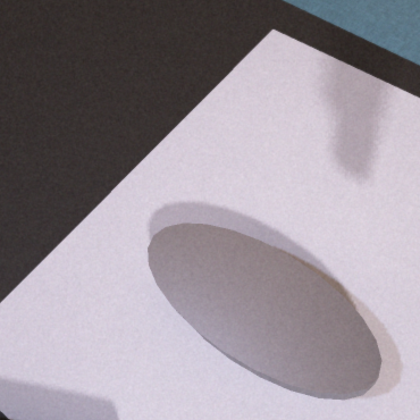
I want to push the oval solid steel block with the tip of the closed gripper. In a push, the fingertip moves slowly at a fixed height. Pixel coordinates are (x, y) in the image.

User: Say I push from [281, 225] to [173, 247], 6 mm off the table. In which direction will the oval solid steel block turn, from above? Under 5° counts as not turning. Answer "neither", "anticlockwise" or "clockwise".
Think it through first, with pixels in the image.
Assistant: In the image, it goes mostly left.
The center of mass is at [260, 307].
The push's line passes above the center of mass.
Pushing left, above the center of mass, turns it counterclockwise.
Answer: anticlockwise
